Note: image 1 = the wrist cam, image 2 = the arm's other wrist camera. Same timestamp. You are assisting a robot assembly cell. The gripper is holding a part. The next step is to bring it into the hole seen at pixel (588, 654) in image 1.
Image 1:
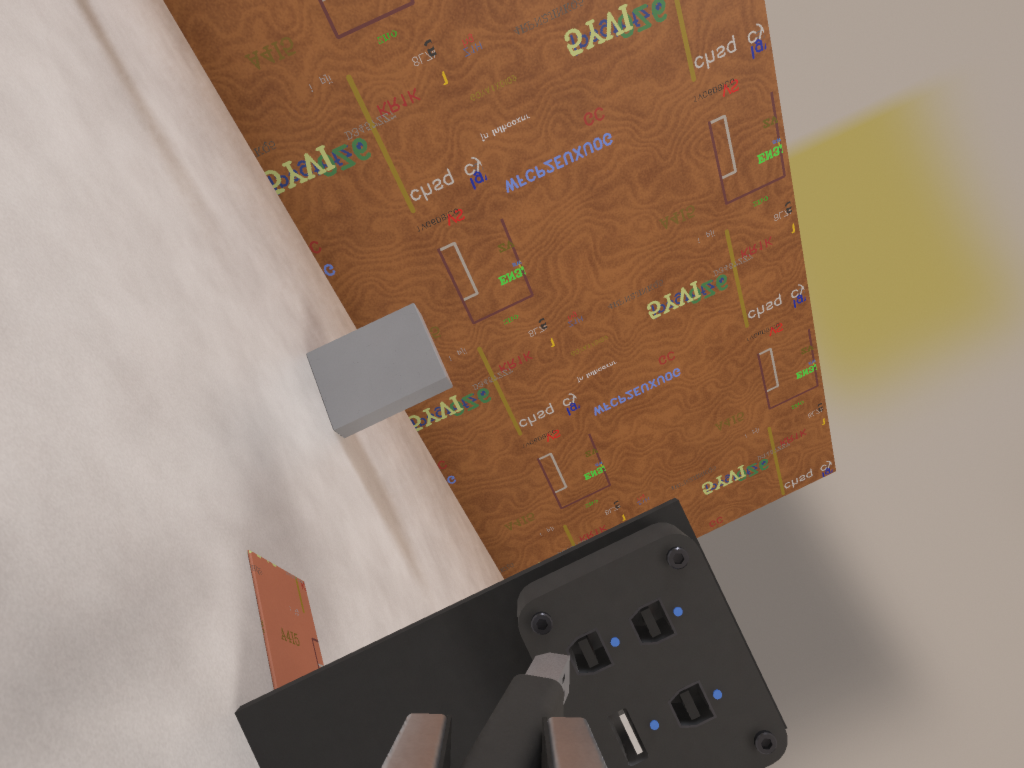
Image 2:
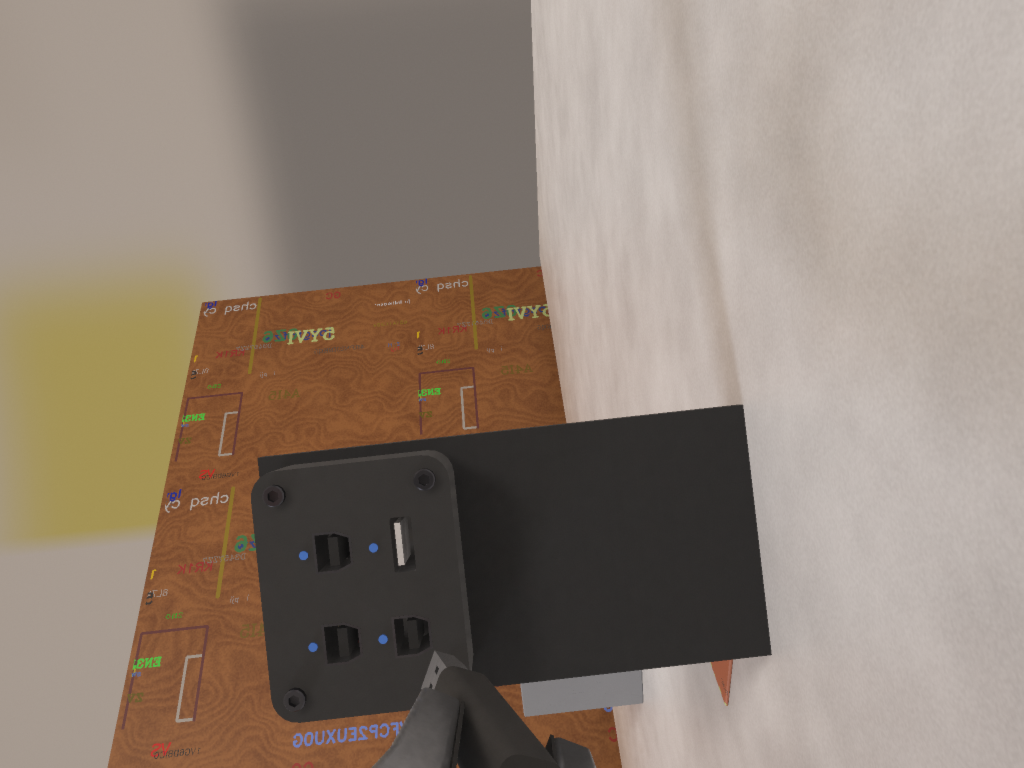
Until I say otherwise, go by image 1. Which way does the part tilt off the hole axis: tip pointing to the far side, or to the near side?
Near side
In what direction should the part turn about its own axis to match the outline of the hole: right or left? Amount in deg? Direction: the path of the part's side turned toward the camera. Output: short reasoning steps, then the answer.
Across its tip, its midline runs from [535, 668] to [569, 673]
Matched to the hole, that would run from [537, 675] to [567, 665]
So it's rolled about 27° right
Final answer: 27 deg left
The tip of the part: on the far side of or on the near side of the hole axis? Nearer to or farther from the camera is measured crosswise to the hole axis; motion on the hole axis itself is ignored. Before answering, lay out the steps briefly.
Image 1: tip at [552, 670], hole at [588, 654]
Image 2: tip at [443, 673], hole at [412, 635]
Let g be the gap along the axis, d the offset away from image 1's camera, and s the offset to the right in image 1
s ≈ -8.4 mm
In image 1 it looks 0.9 mm out along the axis: 0.35 g + 0.94 d + 0.06 s = 0.9
In image 2 it looks 4.6 mm out along the axis: 0.33 g - 0.91 d + 0.25 s = 4.6
Solving: g = 12.0 mm, d = -3.0 mm
Final answer: Near side
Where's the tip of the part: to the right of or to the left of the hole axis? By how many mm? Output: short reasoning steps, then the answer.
Tip at [552, 670], hole at [588, 654]
Gap along the axis ≈ 12.2 mm
Pushed straight in, it lands at [549, 650]
Its miss has a component of 37.3 px left
Scale that way ≈ 4.42 px/mm
Offset = 37.3 / 4.42 = 8.4 mm
Final answer: 8.4 mm left
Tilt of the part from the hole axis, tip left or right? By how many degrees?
19 deg right
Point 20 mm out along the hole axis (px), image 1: [599, 690]
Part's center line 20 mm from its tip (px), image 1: [526, 722]
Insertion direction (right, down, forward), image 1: [-0.01, 0.02, 1.00]
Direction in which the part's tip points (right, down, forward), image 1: [0.29, -0.10, 0.95]
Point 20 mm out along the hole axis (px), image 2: [399, 669]
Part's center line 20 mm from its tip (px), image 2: [469, 711]
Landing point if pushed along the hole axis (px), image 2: [448, 652]
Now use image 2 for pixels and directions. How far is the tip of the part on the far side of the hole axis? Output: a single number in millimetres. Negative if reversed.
1.3
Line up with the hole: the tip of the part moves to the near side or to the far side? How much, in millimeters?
1.3 mm to the near side
